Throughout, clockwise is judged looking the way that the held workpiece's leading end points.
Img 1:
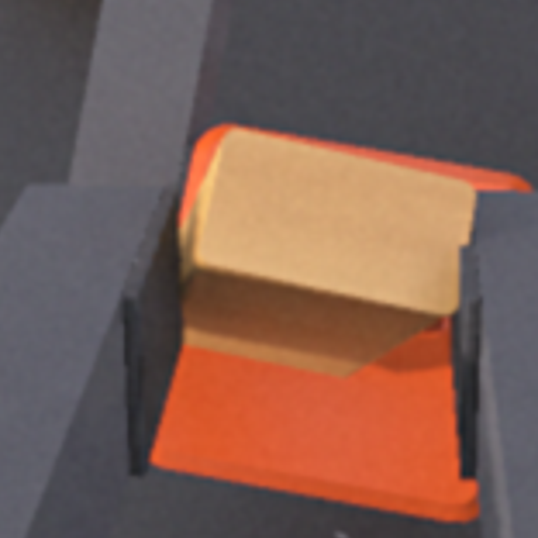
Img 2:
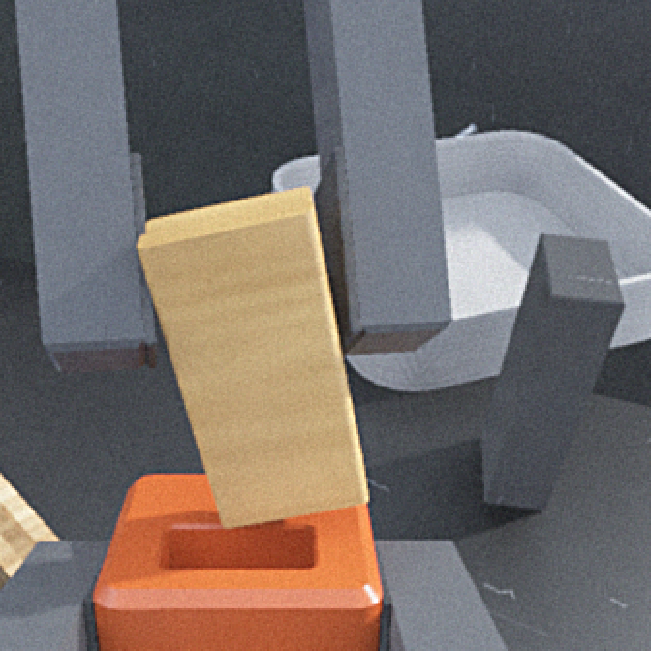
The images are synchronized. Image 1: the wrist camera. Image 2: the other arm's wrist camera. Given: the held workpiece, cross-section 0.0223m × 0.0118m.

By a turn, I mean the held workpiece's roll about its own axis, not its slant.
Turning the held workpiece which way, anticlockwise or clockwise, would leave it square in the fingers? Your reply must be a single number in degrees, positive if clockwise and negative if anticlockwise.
-9
